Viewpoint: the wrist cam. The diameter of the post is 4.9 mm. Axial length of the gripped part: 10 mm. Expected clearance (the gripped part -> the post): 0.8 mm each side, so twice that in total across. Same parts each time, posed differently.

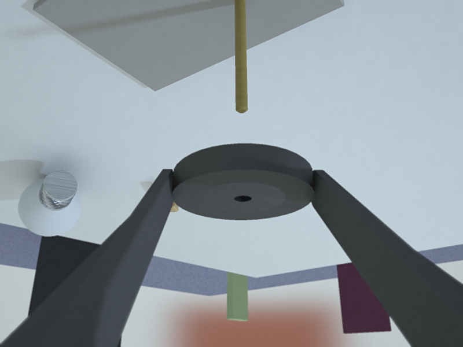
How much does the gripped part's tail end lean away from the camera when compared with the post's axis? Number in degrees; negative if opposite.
0
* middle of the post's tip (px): (241, 111)
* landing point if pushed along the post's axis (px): (241, 111)

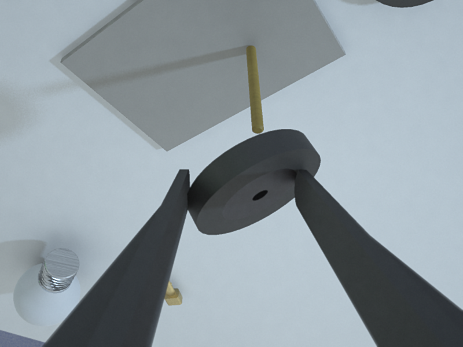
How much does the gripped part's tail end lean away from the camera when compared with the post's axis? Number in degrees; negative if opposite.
15
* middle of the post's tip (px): (258, 130)
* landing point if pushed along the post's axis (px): (244, 130)

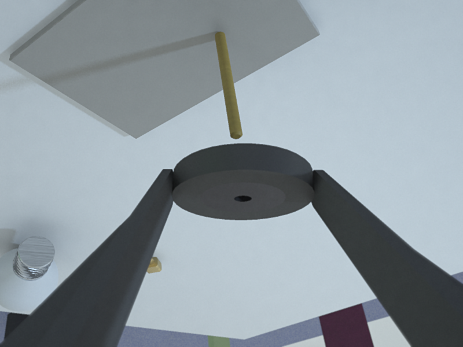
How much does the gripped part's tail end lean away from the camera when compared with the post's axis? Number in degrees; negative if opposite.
8
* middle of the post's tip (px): (236, 136)
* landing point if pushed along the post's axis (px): (236, 139)

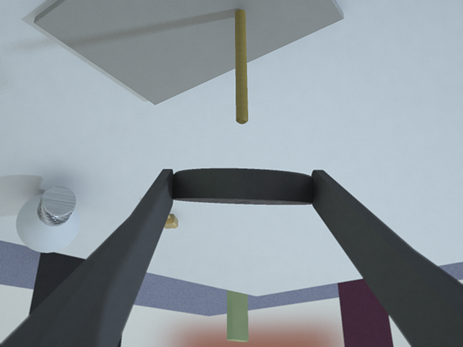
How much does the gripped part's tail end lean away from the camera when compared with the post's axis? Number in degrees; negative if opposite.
20
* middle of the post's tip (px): (242, 122)
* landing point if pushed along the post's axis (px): (242, 121)

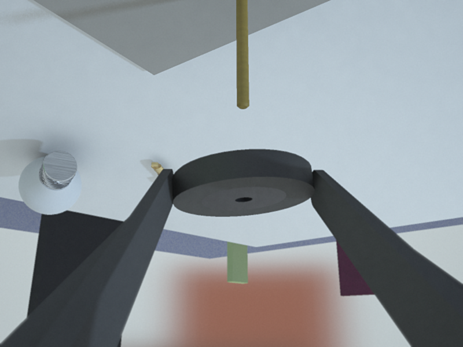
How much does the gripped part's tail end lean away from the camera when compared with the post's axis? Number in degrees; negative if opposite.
0
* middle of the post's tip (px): (243, 107)
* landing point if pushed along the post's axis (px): (240, 109)

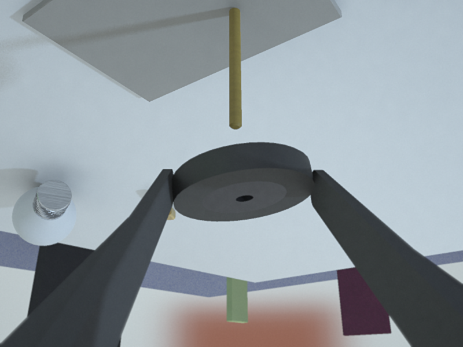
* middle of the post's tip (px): (235, 127)
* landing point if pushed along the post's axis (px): (240, 130)

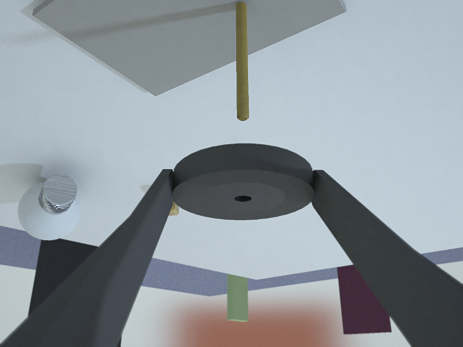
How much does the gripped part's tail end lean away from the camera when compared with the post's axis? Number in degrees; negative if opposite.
0
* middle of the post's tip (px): (242, 119)
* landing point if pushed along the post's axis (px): (241, 119)

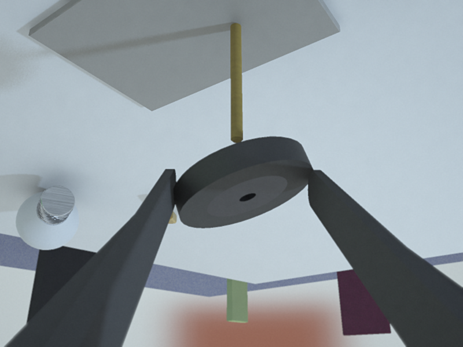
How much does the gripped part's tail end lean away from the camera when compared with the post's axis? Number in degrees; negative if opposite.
-1
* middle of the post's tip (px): (236, 141)
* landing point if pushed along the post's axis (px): (238, 135)
